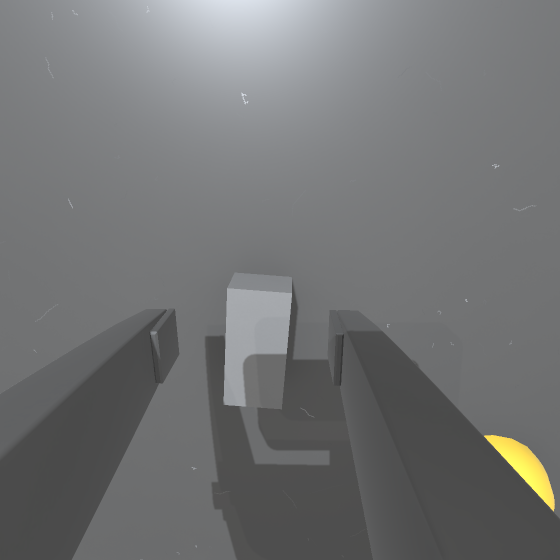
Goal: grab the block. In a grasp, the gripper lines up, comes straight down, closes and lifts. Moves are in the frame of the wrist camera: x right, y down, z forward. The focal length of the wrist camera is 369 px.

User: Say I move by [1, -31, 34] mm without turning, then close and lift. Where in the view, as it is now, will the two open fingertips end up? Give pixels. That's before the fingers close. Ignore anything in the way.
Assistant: [203, 240] and [318, 240]

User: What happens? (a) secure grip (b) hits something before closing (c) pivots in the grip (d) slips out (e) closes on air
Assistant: e
